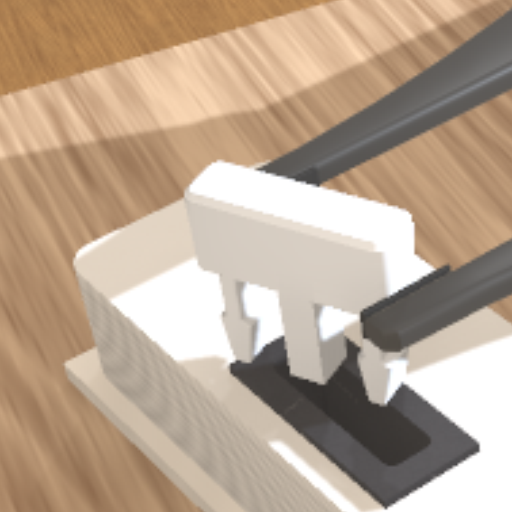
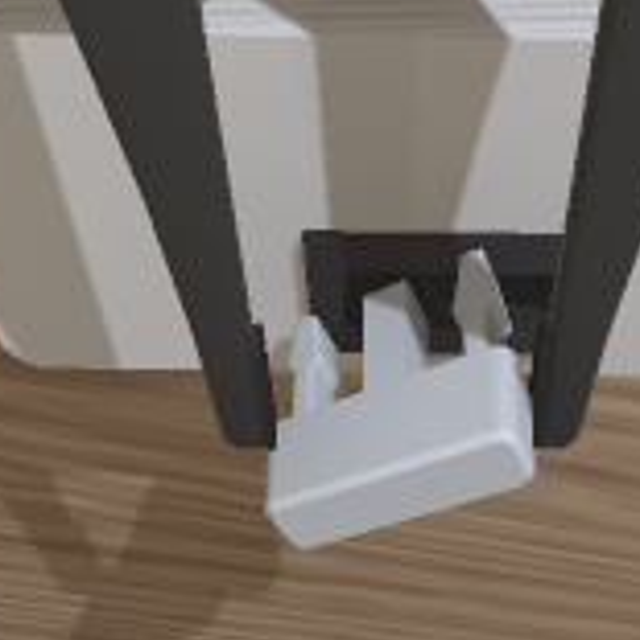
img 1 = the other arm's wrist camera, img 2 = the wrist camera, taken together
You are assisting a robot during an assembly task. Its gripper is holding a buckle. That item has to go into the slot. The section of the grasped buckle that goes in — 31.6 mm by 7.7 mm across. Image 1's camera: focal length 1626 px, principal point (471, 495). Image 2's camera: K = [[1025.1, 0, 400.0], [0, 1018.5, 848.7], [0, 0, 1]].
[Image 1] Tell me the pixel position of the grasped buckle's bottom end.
(319, 367)
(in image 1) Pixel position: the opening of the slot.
(350, 402)
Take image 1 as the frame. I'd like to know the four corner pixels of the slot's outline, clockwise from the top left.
(268, 365), (313, 341), (436, 441), (390, 469)
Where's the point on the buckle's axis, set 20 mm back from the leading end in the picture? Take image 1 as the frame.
(305, 271)
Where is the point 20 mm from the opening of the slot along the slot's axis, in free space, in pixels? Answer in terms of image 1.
(337, 305)
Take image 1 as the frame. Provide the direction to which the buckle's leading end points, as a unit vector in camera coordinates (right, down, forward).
[0.04, 0.69, 0.72]
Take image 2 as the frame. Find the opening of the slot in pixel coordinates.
(458, 301)
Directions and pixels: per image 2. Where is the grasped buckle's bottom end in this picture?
(396, 307)
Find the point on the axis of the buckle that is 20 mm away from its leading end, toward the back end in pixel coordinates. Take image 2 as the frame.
(396, 418)
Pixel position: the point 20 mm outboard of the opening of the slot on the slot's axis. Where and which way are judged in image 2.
(459, 411)
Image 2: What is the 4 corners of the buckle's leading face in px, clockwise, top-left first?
(294, 321), (482, 247), (501, 292), (320, 360)
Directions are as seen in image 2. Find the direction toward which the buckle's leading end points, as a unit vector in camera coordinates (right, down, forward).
[0.00, -0.94, 0.35]
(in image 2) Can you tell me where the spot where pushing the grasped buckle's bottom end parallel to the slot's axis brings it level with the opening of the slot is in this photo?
(396, 298)
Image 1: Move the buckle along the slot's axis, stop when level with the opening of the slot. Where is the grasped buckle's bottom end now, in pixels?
(320, 375)
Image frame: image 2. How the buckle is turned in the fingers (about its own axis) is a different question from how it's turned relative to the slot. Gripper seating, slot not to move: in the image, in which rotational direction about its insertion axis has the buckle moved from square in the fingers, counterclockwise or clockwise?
Counterclockwise
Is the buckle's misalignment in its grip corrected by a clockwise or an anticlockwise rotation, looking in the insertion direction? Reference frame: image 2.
Clockwise
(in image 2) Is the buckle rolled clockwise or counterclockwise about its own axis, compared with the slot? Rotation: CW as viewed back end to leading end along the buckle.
counterclockwise
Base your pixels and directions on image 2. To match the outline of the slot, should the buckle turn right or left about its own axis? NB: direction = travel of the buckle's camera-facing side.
right
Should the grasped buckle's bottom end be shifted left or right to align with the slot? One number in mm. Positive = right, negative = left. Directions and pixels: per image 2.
8.8
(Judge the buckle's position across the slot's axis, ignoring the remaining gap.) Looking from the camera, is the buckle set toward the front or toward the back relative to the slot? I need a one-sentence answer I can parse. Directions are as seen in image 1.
It is set toward the back.
